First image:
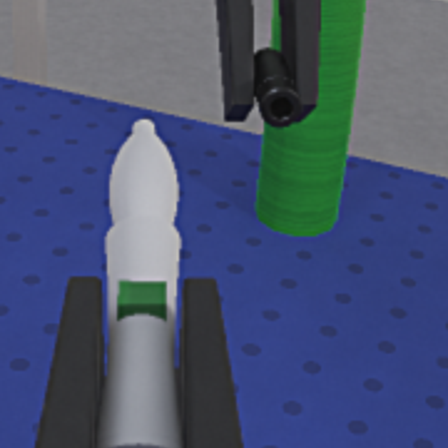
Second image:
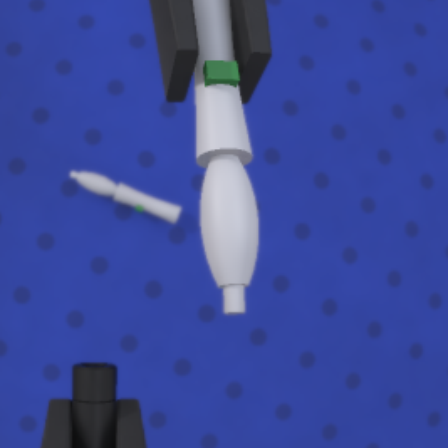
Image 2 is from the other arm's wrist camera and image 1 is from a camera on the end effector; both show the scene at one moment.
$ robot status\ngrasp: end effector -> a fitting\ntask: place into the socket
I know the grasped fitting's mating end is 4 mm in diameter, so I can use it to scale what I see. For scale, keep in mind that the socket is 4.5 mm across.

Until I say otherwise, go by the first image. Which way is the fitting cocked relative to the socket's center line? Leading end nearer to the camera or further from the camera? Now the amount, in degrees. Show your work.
If it were straight, the fitting would be seen about 25° from end-on
It's seen about 35° from end-on
Its tail end leans 35 - 25 = 10° further from the camera, so its leading end points nearer to the camera
Answer: 10° nearer
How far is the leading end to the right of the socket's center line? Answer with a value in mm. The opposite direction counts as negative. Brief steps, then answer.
Leading end at (144, 128), socket at (281, 108)
Gap along the axis ≈ 9.7 mm
Pushed straight in, it lands at (144, 107)
Its miss has a component of 135.0 px to the left
Scale that way ≈ 5.16 px/mm
Offset = 135.0 / 5.16 = 26.2 mm
Answer: -26.2
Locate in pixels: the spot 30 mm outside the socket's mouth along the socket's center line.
(304, 182)
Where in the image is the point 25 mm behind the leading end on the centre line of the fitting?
(143, 217)
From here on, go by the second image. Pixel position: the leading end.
(234, 313)
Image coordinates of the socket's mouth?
(94, 364)
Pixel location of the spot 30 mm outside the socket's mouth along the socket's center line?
(95, 204)
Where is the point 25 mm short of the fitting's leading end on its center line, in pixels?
(226, 187)
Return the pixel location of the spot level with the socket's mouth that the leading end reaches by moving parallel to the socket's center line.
(233, 364)
